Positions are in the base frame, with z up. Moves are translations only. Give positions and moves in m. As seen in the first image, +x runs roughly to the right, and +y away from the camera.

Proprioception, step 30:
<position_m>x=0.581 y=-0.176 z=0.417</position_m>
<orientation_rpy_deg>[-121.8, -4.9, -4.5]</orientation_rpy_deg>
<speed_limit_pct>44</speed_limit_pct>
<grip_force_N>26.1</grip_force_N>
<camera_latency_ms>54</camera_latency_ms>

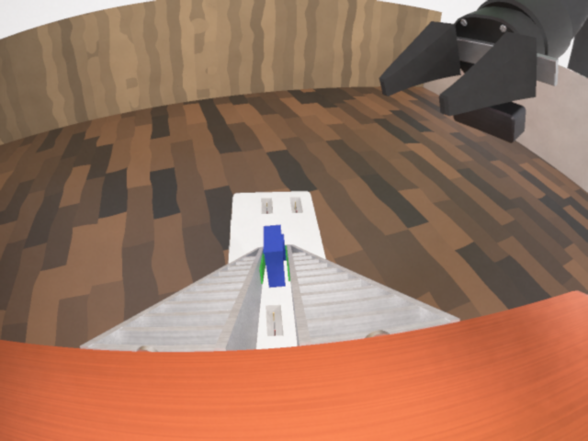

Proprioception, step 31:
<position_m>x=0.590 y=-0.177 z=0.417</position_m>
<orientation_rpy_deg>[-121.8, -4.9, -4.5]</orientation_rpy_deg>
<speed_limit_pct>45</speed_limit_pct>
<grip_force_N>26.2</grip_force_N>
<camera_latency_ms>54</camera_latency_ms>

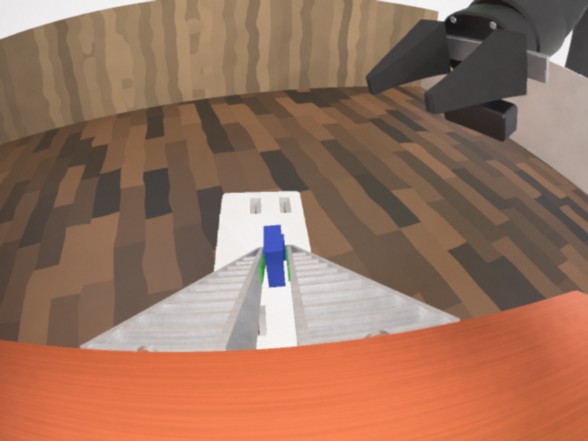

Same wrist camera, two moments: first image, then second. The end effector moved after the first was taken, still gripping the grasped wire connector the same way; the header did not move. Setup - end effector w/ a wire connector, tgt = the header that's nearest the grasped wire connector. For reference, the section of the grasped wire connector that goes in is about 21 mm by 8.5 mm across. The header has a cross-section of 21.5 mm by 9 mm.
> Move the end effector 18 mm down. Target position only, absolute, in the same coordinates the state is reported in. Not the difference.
x=0.590 y=-0.177 z=0.399
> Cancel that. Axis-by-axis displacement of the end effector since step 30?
x=0.009 y=-0.001 z=0.000
